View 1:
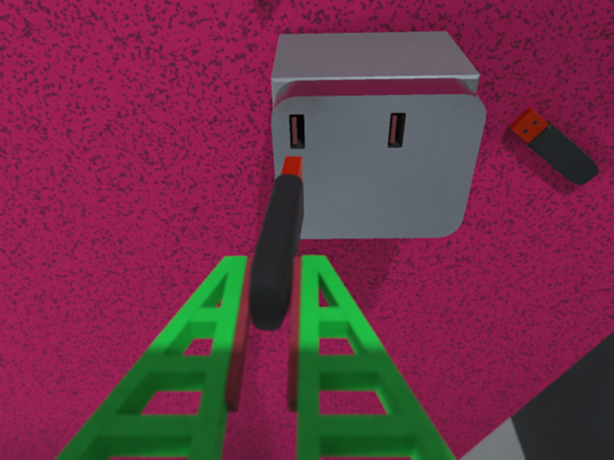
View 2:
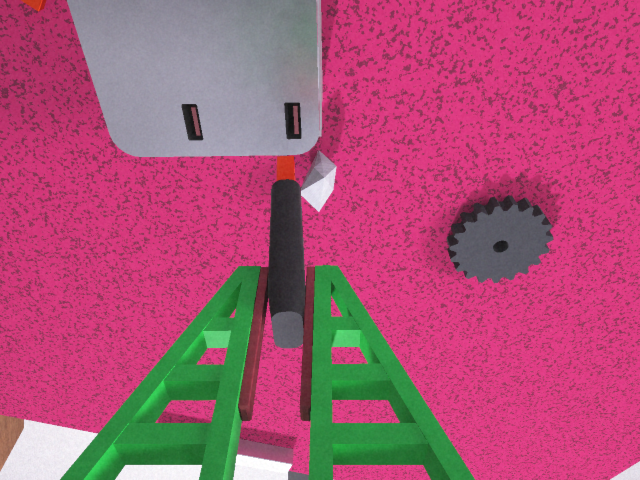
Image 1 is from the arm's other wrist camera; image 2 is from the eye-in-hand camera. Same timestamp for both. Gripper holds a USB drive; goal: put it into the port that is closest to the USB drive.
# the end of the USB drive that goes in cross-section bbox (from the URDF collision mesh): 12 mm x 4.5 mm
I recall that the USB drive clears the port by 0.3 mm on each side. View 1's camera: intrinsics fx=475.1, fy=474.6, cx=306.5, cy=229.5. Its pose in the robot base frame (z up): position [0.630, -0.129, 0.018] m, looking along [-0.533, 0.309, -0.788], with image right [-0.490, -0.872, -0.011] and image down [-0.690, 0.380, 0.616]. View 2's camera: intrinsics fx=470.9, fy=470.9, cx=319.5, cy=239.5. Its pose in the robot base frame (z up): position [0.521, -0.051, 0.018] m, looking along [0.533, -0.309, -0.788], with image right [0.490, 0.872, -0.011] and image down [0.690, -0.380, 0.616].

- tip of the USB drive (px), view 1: (294, 175)
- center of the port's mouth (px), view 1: (297, 132)
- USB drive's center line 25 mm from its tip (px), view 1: (283, 226)
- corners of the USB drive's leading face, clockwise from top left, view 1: (285, 155), (302, 155), (303, 194), (287, 194)
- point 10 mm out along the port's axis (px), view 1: (296, 146)
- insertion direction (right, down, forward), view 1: [0.01, -0.62, 0.79]
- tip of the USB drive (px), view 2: (286, 174)
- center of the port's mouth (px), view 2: (293, 121)
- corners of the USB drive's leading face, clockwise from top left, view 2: (276, 155), (293, 155), (296, 192), (280, 192)
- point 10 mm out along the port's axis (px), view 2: (291, 134)
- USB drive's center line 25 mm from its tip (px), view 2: (287, 234)
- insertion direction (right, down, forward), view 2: [0.01, -0.62, 0.79]
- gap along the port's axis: 30 mm
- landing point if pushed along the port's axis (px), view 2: (293, 126)
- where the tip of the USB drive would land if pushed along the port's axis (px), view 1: (297, 126)

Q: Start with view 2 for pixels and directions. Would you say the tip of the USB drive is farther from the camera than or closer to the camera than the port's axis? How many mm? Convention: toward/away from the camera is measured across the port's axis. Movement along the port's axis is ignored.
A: 2 mm farther

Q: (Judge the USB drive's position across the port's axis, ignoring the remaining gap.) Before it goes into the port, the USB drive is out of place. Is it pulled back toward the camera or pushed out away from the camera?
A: Pushed out

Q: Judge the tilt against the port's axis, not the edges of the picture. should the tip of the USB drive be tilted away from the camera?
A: yes

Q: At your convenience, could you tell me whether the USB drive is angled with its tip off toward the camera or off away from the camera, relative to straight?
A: Toward

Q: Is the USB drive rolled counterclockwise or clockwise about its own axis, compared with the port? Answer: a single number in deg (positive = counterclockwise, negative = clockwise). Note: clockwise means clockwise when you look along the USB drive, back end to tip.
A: 0
